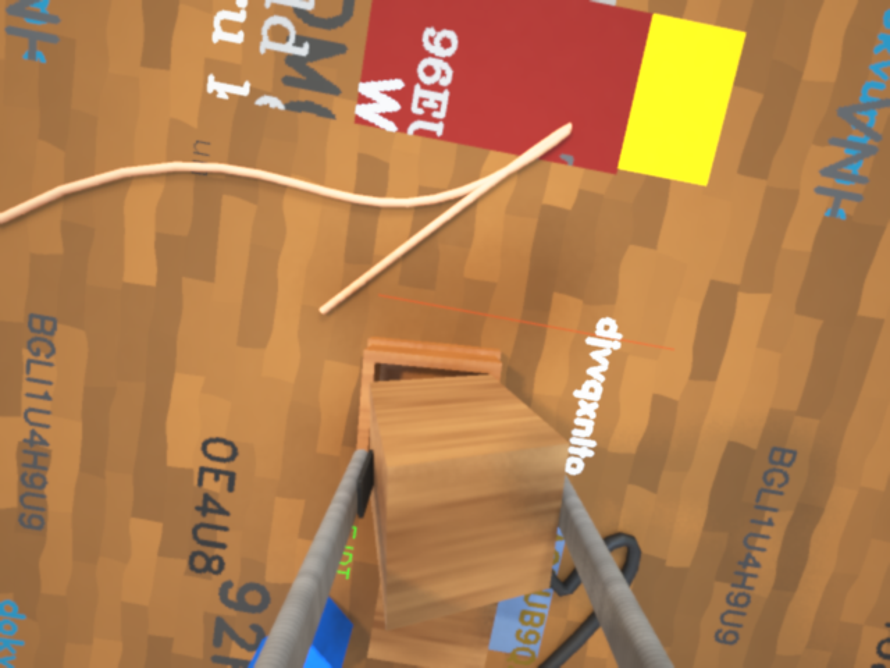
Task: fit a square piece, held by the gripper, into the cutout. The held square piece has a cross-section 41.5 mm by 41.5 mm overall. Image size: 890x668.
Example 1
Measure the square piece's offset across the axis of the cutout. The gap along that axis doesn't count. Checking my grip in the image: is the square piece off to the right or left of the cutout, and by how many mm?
Right, 2.0 mm

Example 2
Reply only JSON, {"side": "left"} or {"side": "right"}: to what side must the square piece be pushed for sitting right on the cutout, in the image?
{"side": "left"}

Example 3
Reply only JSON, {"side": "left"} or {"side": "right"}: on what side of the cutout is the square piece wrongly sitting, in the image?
{"side": "right"}

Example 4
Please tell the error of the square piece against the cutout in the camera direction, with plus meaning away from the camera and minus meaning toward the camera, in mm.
-1.7 mm

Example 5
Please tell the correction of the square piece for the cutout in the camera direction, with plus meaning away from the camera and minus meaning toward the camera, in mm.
+1.7 mm

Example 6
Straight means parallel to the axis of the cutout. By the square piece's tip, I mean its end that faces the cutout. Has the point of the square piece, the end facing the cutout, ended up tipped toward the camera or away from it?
Toward the camera

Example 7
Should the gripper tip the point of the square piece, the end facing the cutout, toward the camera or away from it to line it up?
Away from it

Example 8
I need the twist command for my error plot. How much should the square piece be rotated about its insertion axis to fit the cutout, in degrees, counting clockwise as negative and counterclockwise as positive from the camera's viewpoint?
-4.2°

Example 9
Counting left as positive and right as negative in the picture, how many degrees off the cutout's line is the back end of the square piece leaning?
-16.8°
